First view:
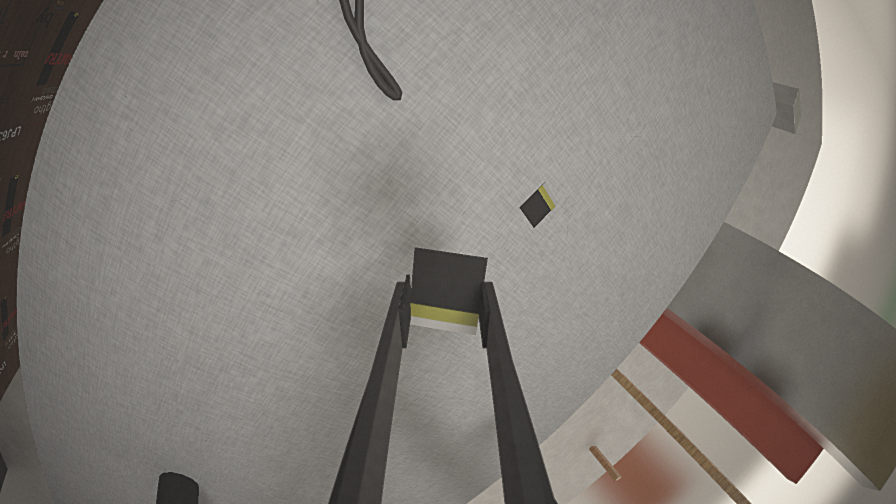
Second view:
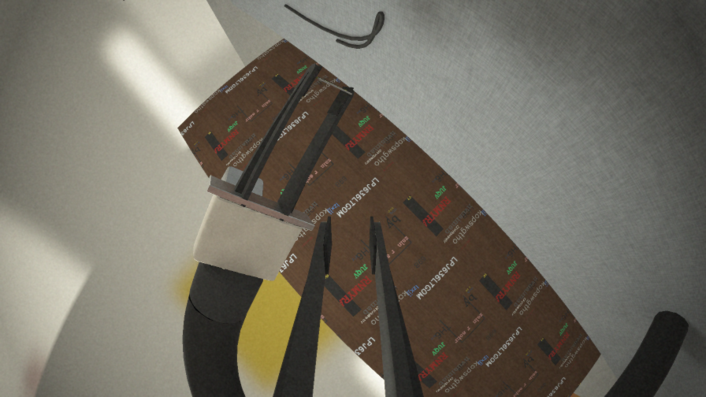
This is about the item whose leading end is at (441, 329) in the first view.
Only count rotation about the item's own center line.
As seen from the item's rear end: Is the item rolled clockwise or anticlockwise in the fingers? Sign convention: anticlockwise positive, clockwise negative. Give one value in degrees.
-8
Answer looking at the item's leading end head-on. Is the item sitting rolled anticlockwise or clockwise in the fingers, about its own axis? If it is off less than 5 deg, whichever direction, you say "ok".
Anticlockwise
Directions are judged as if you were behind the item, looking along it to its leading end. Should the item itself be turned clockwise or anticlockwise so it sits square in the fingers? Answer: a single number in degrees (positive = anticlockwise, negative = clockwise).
8
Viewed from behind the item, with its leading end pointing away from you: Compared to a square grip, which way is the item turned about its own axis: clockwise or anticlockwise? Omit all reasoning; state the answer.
Clockwise
